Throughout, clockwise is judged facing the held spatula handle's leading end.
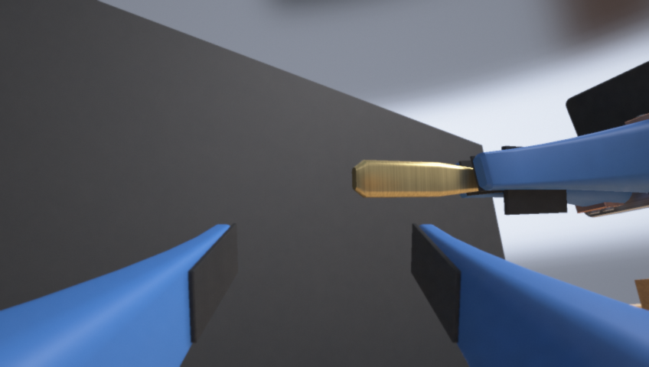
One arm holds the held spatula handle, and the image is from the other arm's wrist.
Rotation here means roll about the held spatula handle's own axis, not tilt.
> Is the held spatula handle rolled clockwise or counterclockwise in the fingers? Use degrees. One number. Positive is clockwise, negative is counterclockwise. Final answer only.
11.8
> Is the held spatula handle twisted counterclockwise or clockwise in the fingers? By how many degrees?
11.8 degrees clockwise
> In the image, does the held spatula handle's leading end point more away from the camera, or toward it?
Toward
